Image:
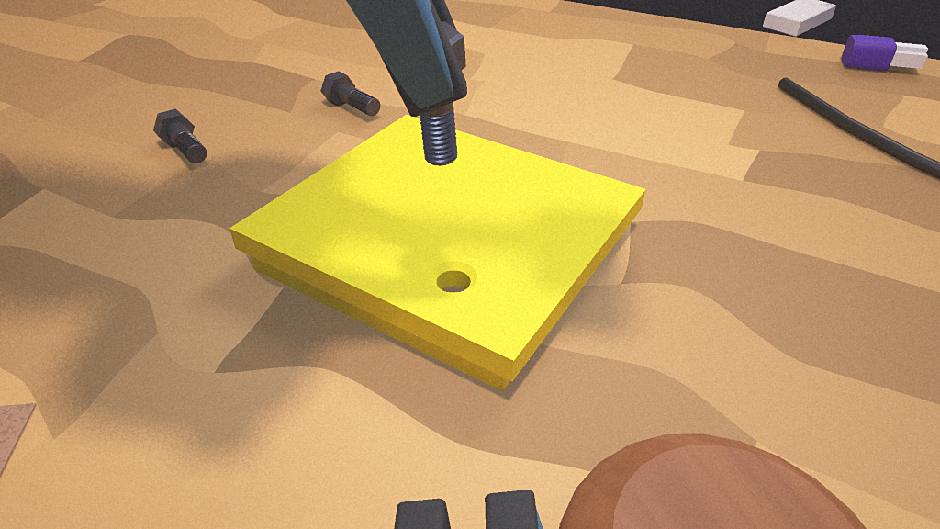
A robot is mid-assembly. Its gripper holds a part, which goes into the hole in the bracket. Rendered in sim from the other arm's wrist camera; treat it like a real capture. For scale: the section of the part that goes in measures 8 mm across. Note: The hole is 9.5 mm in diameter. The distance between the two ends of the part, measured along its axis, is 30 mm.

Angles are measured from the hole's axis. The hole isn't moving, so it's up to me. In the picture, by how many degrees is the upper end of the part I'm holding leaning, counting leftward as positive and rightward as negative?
3.8°

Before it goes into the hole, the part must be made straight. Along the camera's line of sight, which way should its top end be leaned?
Away from the camera

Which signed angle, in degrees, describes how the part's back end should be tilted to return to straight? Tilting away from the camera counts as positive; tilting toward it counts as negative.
+4.2°

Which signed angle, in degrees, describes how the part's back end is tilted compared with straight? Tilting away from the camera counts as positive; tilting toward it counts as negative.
-4.2°

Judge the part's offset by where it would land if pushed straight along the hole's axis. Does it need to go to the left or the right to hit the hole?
right
